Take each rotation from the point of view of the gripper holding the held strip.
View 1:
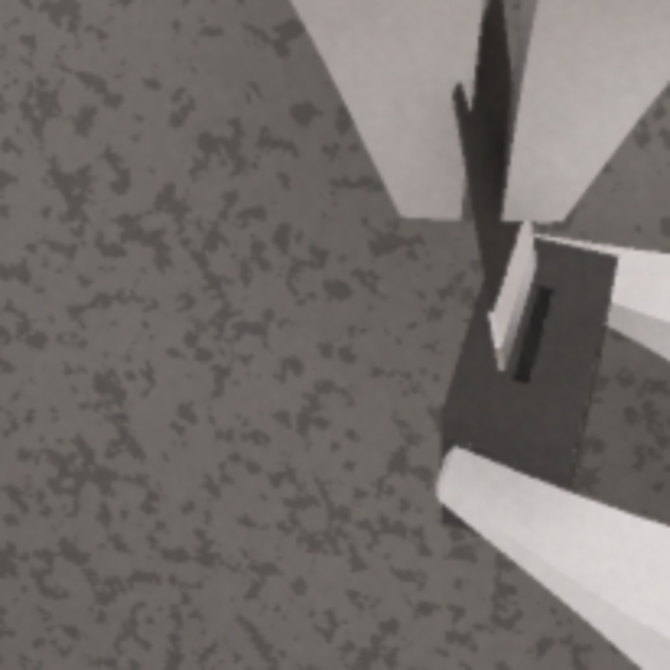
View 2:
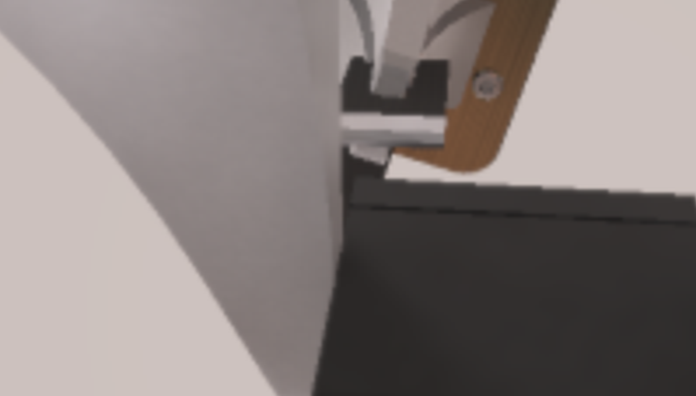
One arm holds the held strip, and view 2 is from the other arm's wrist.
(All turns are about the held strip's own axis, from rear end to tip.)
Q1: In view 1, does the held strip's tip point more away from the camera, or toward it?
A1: Away
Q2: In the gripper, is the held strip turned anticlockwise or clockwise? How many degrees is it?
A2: Clockwise, 16°
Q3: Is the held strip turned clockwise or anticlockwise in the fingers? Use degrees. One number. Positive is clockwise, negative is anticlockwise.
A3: 16
